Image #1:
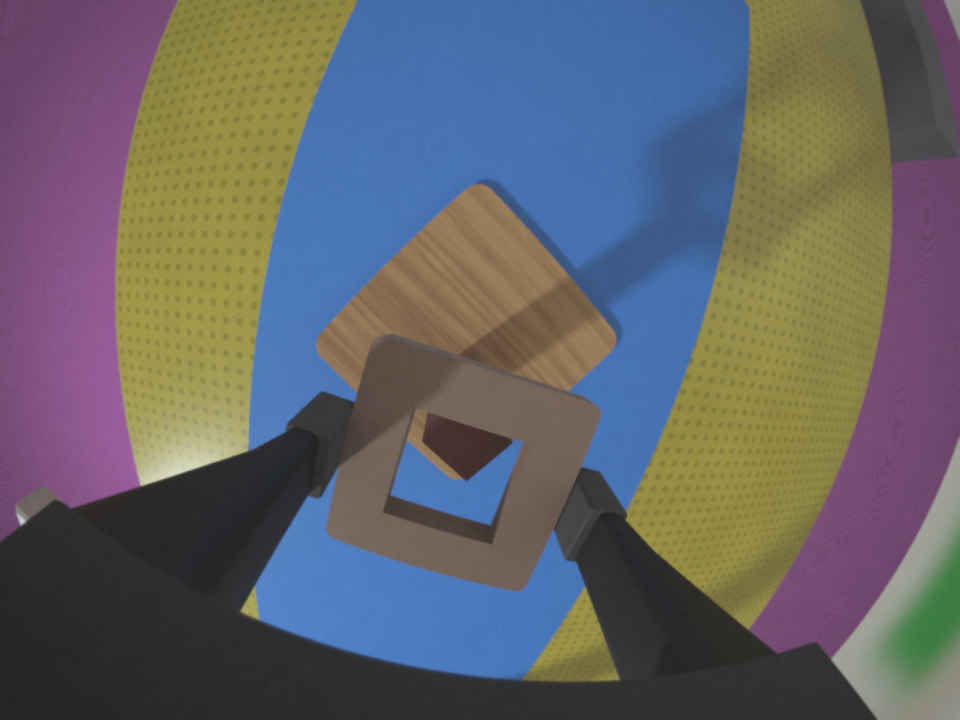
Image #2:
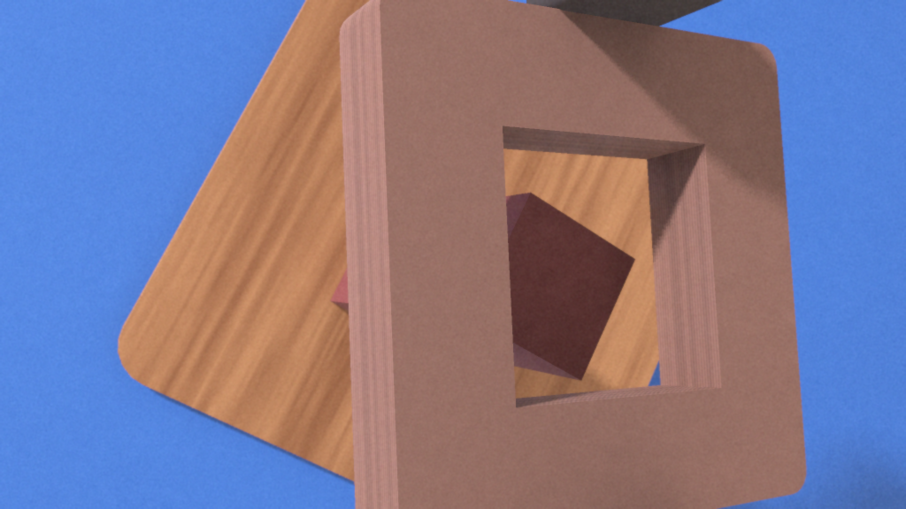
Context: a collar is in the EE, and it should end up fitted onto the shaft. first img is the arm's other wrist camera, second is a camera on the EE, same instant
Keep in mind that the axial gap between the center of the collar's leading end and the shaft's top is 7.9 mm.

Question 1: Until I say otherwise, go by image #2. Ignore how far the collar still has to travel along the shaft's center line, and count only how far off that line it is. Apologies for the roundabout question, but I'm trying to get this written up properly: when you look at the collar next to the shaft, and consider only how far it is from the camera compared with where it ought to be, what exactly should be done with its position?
Move it farther from the camera

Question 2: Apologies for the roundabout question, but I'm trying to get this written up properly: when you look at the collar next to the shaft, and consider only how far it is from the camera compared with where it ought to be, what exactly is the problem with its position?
It's too close to the camera

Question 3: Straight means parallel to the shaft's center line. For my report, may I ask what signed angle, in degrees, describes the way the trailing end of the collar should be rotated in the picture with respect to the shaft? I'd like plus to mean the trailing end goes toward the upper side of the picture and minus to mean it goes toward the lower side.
-5°

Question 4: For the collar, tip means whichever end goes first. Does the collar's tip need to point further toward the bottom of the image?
No

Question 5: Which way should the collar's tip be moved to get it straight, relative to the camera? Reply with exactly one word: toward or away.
away

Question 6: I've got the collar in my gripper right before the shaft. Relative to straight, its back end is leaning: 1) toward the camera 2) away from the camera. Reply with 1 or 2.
2

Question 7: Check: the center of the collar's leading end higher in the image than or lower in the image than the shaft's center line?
Higher

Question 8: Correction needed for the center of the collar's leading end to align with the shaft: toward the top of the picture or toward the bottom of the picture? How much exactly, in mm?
2.0 mm down

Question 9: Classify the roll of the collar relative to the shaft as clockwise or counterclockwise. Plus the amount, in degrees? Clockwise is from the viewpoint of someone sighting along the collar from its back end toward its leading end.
28 degrees counterclockwise
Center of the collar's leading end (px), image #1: (456, 465)
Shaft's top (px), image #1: (467, 442)
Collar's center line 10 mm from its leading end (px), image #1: (454, 481)
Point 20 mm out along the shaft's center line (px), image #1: (469, 480)
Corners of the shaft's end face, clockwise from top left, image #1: (421, 441), (468, 399), (512, 443), (466, 481)
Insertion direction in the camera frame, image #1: [-0.06, -0.24, 0.97]
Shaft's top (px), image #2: (556, 287)
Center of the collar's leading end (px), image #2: (562, 271)
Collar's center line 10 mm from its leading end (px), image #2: (618, 264)
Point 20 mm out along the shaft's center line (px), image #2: (650, 291)
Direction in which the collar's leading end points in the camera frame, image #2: [-0.50, 0.09, 0.86]
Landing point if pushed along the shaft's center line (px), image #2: (530, 271)
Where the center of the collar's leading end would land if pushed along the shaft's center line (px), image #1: (456, 452)

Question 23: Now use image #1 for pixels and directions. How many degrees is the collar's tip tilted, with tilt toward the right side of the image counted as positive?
2°

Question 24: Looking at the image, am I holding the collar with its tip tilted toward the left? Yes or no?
No
